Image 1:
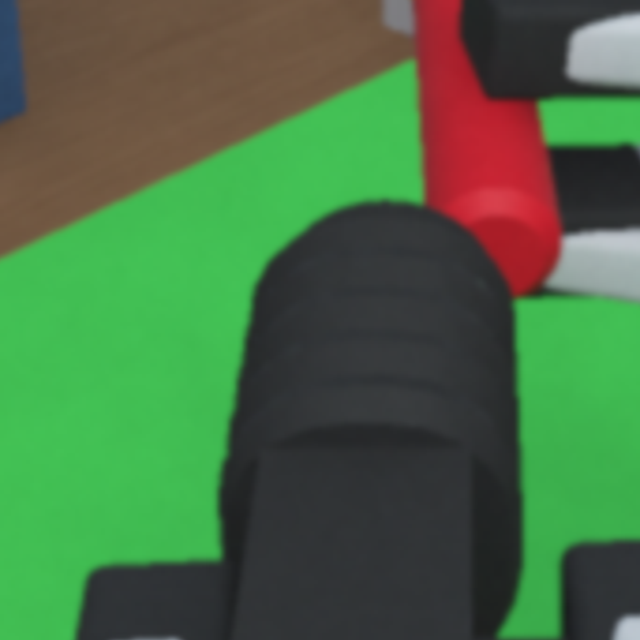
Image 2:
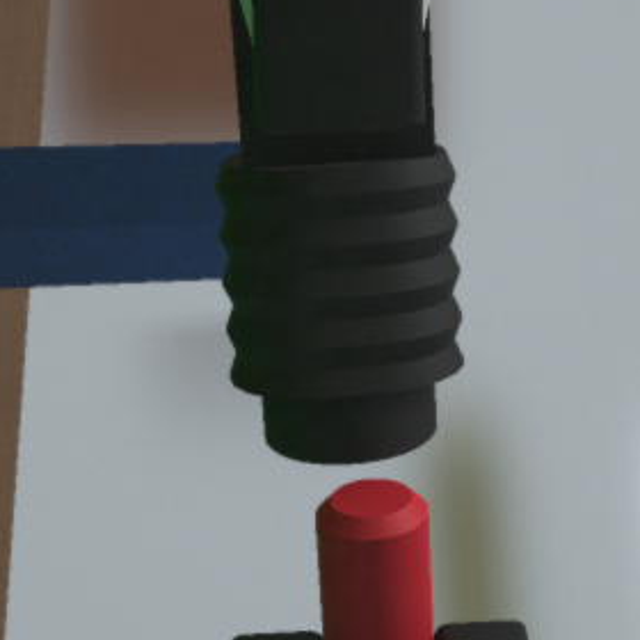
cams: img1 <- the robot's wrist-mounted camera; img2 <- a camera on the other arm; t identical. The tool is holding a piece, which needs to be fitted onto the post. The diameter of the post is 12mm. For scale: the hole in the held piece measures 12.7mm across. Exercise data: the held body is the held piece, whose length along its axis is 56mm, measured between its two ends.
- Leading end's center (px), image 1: (387, 294)
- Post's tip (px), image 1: (495, 257)
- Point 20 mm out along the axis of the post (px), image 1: (512, 405)
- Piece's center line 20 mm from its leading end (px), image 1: (377, 451)
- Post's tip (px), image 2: (371, 497)
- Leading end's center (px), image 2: (351, 432)
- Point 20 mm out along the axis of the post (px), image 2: (362, 316)
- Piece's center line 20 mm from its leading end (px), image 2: (340, 258)
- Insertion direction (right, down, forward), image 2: [0.03, 0.97, 0.24]
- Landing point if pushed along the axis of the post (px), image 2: (352, 459)
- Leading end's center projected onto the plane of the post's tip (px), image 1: (387, 271)

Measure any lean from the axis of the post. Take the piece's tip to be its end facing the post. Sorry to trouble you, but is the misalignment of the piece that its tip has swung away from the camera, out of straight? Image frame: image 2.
No

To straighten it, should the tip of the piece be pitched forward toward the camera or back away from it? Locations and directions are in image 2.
The tip should be pitched back away from the camera.

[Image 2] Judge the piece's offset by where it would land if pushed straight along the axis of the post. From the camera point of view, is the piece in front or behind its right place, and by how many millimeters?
Behind, 9 mm

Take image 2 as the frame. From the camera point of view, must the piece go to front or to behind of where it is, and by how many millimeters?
To front, 9 mm

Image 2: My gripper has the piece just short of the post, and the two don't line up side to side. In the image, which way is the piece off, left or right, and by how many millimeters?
Left, 2 mm

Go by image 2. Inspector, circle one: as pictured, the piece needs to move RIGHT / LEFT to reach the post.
Right

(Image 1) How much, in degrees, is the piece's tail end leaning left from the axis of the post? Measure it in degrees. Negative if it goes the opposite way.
+3

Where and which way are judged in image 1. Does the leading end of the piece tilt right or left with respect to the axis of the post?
Right

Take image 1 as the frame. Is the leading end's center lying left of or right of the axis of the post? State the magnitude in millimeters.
Left, 9 mm

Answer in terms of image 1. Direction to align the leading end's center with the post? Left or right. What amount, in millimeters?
Right, 9 mm
